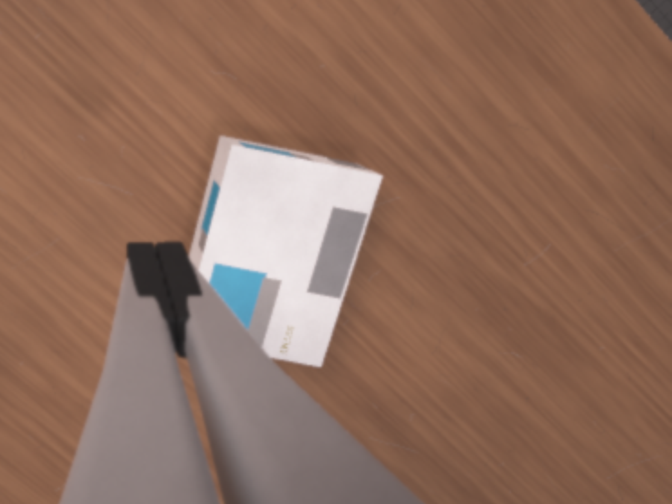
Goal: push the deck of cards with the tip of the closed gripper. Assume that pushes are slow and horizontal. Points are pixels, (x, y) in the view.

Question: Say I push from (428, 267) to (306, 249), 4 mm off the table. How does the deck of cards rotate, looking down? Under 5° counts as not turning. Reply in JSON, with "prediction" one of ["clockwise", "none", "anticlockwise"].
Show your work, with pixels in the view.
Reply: In the view, it goes mostly left.
The center of mass is at (270, 250). Projected to the push's height, it's at (265, 245).
The push's line passes through the center of mass.
Pushing left, through the center of mass, slides it with almost no turn.
Answer: {"prediction": "none"}
